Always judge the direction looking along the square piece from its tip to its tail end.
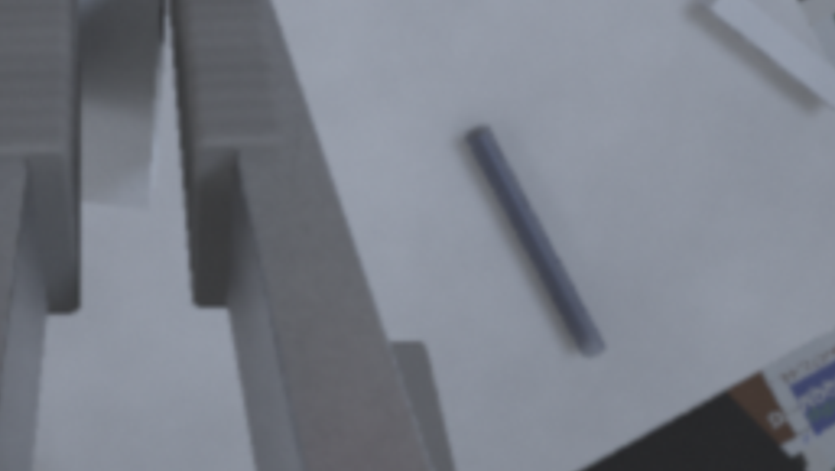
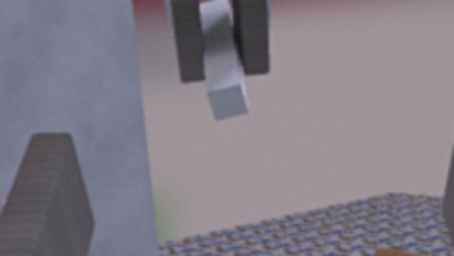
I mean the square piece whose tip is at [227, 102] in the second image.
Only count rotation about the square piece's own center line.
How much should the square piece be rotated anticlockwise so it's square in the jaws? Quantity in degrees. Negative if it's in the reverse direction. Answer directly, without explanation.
-10
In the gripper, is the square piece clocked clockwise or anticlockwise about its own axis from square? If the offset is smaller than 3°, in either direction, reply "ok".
anticlockwise
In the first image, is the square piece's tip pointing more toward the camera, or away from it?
away
